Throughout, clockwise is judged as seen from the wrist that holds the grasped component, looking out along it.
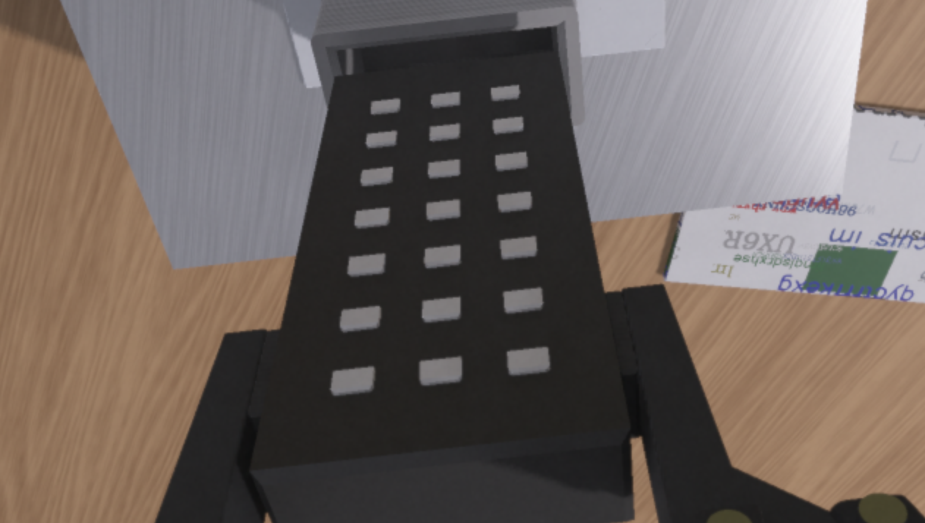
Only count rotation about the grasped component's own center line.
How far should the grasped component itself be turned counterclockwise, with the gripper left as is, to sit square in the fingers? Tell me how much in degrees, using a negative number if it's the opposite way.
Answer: 0
